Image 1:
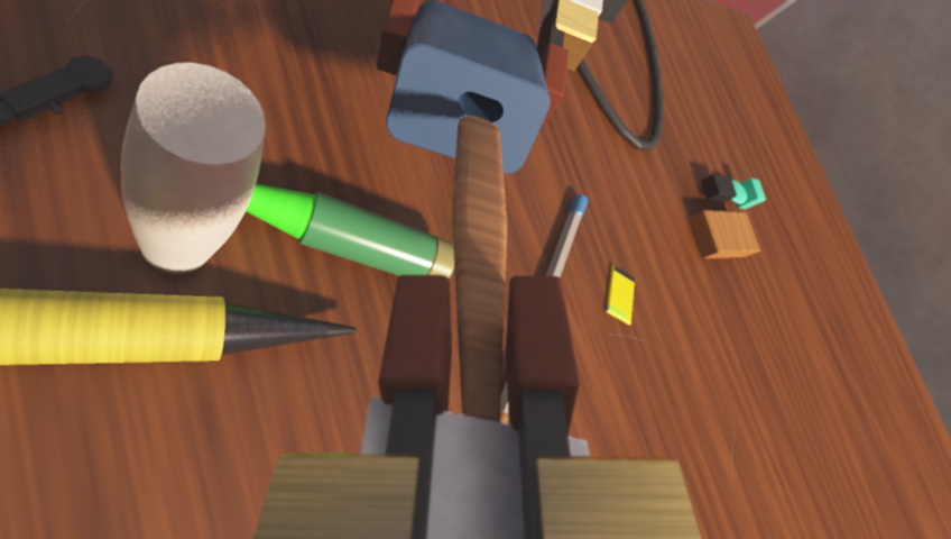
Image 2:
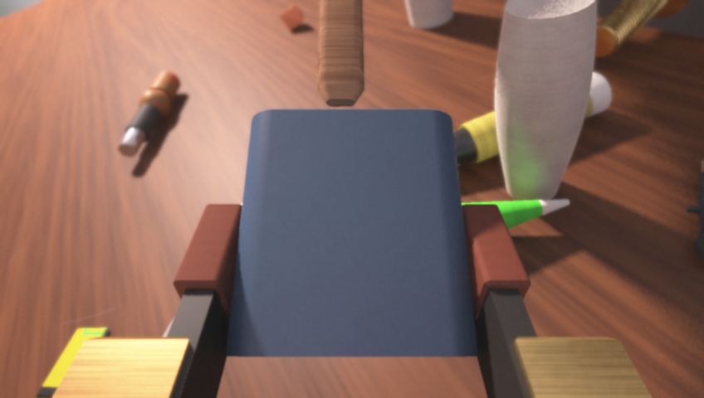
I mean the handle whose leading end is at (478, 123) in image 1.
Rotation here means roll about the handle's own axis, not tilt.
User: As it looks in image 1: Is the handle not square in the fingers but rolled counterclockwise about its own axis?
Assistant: No

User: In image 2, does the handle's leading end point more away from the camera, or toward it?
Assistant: Toward

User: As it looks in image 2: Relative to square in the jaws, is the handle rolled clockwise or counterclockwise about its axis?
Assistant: Counterclockwise
